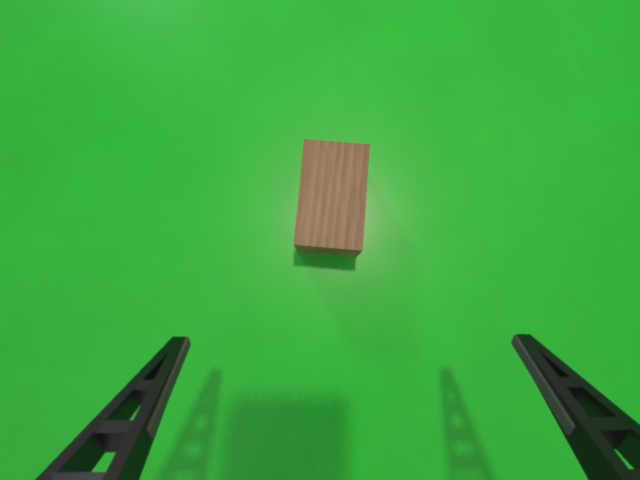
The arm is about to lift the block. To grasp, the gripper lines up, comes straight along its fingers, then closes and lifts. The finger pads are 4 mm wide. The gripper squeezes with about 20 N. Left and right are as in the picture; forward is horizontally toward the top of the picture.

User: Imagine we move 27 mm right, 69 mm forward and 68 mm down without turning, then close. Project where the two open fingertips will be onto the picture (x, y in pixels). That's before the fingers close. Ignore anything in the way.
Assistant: (290, 197) and (485, 196)

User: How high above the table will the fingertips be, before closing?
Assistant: 12 mm

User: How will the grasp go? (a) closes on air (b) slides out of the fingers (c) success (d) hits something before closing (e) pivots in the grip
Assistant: c

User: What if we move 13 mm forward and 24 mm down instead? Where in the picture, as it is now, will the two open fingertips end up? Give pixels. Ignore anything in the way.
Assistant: (213, 301) and (478, 299)

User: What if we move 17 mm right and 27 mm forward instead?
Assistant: (242, 261) and (554, 259)

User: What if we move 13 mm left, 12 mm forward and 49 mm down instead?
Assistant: (202, 301) and (429, 300)

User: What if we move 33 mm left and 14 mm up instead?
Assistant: (62, 346) and (428, 344)

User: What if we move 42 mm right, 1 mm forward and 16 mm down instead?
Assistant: (315, 333) and (601, 331)

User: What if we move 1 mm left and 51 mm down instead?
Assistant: (225, 327) and (453, 326)

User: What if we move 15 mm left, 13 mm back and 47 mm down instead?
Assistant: (192, 357) and (427, 355)
